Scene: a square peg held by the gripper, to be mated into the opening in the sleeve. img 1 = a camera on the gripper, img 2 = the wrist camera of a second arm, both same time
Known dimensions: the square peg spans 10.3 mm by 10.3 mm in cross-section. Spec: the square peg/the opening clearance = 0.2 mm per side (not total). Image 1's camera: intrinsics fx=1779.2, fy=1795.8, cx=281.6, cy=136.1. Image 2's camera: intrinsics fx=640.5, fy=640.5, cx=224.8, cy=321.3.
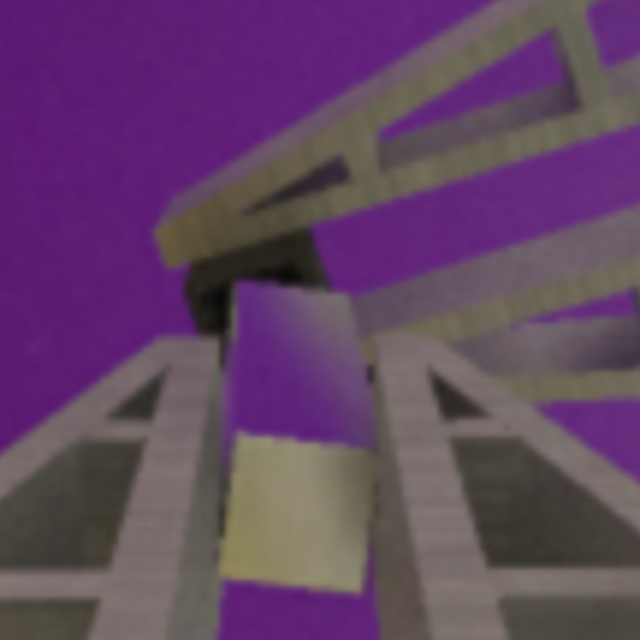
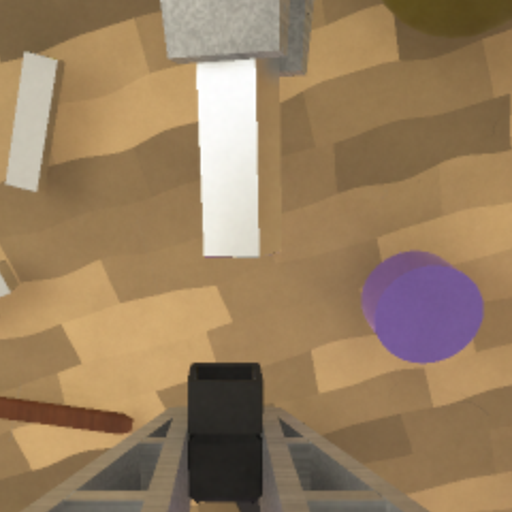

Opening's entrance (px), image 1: [262, 324]
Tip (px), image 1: [284, 341]
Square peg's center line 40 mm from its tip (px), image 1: [298, 505]
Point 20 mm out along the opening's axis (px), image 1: [259, 379]
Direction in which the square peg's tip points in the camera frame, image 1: [-0.02, -0.17, 0.99]
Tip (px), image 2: [243, 254]
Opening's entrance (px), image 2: [225, 371]
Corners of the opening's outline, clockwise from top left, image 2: [198, 364], [252, 364], [254, 379], [195, 379]
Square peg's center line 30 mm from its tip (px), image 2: [239, 74]
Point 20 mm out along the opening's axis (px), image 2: [225, 265]
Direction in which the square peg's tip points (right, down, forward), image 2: [0.03, 0.98, 0.21]
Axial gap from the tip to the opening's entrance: 22.3 mm
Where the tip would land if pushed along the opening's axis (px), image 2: [243, 377]
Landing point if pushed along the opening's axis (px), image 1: [285, 284]

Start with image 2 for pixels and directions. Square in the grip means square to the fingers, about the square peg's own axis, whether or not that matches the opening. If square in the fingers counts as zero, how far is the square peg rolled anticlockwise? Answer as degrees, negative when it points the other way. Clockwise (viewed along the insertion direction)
-8.1

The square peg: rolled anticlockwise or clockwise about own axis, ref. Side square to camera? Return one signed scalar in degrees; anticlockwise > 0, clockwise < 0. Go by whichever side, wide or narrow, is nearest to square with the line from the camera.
-24.6

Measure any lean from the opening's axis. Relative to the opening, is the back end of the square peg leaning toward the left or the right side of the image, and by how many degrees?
Toward the left side, 1.8 degrees

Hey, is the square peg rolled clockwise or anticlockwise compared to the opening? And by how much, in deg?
Clockwise, 26.1°

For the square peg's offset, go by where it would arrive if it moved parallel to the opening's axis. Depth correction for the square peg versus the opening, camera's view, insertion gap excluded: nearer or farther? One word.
farther

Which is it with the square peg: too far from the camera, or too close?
Too close to the camera, 3.6 mm.

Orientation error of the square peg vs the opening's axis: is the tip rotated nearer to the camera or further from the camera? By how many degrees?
Further, 1.3°
